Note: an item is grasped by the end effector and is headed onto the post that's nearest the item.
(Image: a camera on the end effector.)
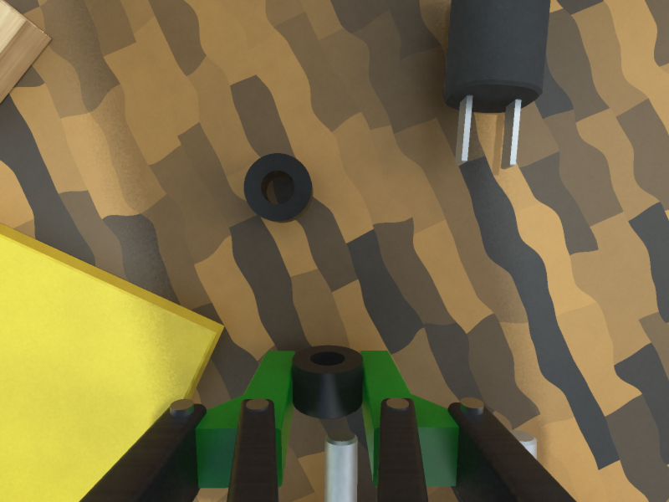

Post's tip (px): [341, 435]
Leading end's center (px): [327, 401]
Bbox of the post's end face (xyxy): [328, 429, 354, 441]
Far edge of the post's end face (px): [341, 429]
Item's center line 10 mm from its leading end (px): [327, 364]
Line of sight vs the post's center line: 66.4°
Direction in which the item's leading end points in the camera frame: [0.00, 0.99, 0.17]
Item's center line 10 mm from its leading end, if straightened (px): [327, 363]
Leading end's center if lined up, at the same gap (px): [341, 406]
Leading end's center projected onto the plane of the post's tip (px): [327, 428]
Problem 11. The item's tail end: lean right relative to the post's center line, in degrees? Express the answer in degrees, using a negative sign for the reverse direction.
-0.3
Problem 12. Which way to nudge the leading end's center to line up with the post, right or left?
Right
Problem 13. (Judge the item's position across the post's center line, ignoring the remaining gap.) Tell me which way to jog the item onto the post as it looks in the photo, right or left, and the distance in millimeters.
Right, 3.6 millimeters
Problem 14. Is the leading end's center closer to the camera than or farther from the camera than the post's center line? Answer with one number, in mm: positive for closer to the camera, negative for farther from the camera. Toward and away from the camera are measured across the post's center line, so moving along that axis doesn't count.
-4.0
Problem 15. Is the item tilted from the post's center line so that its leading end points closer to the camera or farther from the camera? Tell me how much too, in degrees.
8.0° farther
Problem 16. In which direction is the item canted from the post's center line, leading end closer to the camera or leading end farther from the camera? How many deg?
8.0° farther
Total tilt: 8.0°
